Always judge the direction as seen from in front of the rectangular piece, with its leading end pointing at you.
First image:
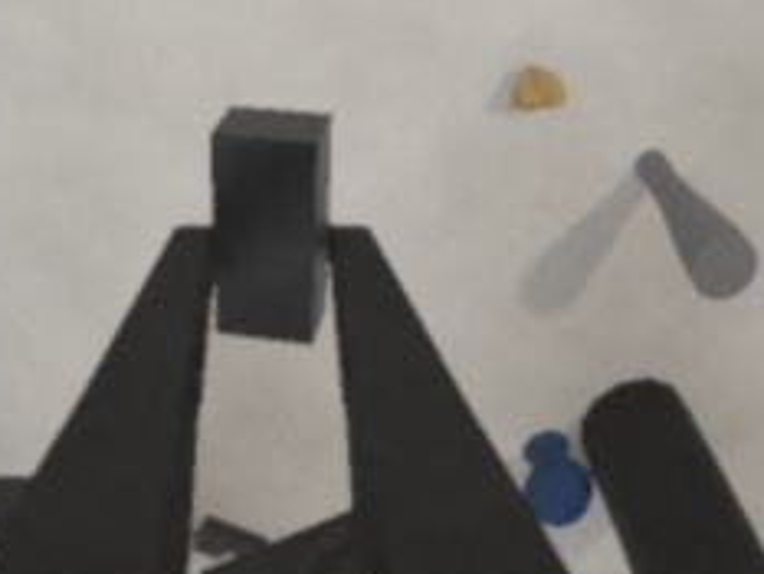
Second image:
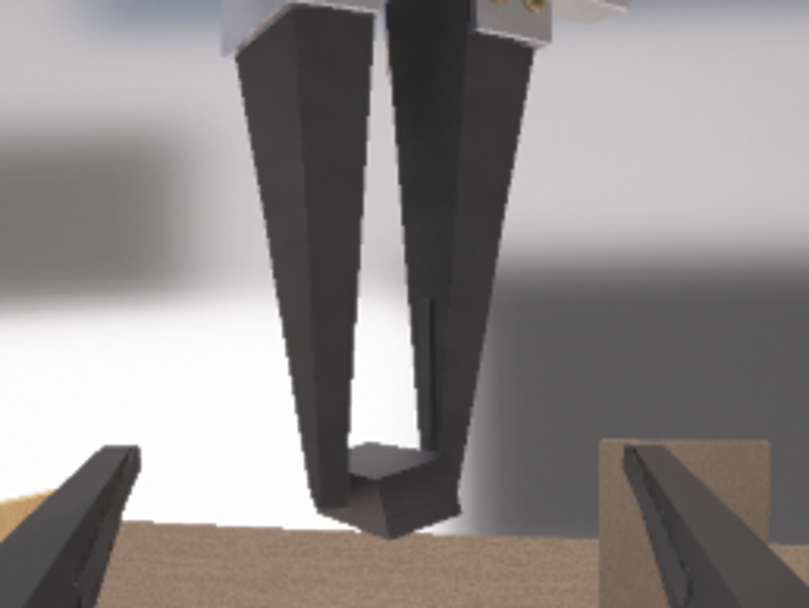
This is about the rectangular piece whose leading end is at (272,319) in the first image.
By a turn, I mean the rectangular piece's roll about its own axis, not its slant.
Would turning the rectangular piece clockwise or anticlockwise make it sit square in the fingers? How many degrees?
13.1° clockwise
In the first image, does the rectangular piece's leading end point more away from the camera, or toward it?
Away
